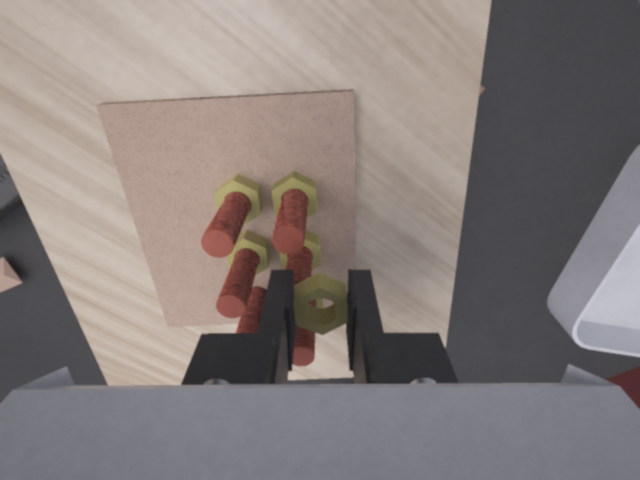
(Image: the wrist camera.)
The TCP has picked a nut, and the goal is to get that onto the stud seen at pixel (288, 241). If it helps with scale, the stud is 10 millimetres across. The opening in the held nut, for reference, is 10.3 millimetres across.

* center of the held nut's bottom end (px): (321, 295)
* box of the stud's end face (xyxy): [271, 226, 304, 254]
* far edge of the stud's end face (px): (287, 254)
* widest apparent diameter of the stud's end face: 32 px
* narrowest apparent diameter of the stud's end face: 28 px
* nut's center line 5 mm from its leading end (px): (321, 305)
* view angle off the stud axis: 29°
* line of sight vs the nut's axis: 37°
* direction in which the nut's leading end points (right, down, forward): [-0.02, -0.47, 0.88]
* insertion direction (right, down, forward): [-0.01, -0.47, 0.88]
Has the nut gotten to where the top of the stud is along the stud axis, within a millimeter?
yes
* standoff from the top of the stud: 0.2 mm
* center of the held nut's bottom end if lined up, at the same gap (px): (287, 241)
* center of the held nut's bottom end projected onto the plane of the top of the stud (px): (321, 295)
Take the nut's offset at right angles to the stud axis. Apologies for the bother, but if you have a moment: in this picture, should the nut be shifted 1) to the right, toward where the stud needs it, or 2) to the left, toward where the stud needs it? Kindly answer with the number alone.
2
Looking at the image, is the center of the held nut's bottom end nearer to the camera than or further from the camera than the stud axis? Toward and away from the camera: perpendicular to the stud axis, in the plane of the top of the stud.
further
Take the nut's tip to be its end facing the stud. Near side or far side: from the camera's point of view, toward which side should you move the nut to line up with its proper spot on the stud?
Near side
